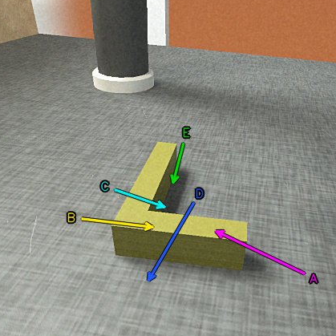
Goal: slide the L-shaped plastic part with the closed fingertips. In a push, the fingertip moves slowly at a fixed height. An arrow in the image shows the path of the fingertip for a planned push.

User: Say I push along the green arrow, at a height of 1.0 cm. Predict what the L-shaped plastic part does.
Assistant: It slides along with almost no turn.
